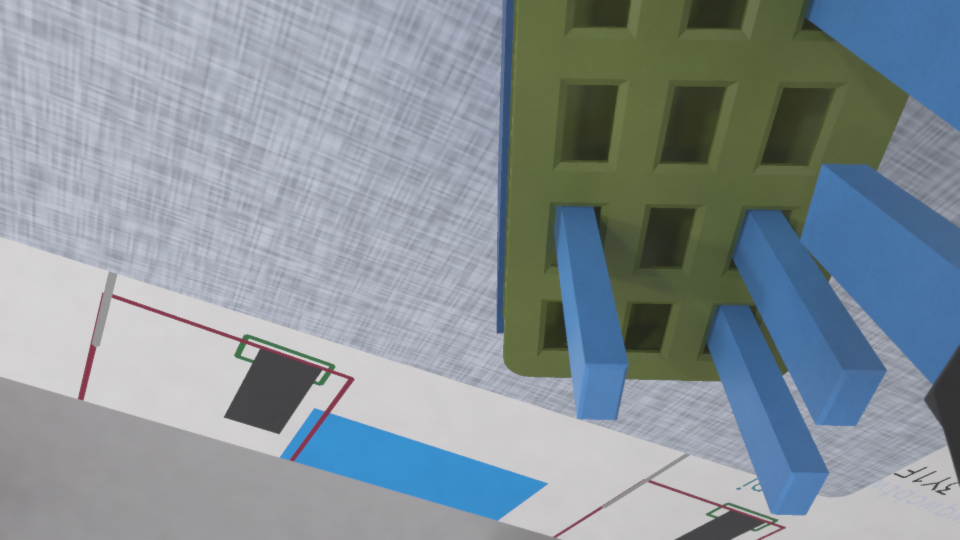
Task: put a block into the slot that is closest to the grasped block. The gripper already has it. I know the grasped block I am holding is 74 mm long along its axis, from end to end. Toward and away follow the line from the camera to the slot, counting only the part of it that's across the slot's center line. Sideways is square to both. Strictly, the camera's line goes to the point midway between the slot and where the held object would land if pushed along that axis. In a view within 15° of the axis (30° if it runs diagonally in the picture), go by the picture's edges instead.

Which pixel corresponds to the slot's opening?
(798,130)

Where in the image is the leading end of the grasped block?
(830,202)

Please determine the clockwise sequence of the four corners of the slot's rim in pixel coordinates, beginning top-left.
(785,89), (838,90), (810,168), (761,167)

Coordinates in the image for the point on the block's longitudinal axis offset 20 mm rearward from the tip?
(886,251)

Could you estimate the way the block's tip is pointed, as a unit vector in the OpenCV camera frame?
[0.02, -0.49, 0.87]

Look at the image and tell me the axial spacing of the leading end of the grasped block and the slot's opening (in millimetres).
32.0

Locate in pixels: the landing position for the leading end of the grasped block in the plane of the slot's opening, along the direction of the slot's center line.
(773,131)

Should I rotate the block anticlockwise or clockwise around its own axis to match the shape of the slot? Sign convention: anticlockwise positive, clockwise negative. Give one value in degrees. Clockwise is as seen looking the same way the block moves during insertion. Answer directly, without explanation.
0

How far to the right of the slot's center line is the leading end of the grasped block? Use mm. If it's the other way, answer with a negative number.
-4.1

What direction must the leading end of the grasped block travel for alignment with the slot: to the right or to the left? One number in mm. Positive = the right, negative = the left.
4.1

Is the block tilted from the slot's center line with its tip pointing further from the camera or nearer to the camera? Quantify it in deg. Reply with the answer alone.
5° further

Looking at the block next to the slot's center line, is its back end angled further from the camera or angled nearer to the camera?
Nearer

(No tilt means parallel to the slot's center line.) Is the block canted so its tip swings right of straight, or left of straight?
Left

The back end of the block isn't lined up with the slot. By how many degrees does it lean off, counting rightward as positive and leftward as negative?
+6°
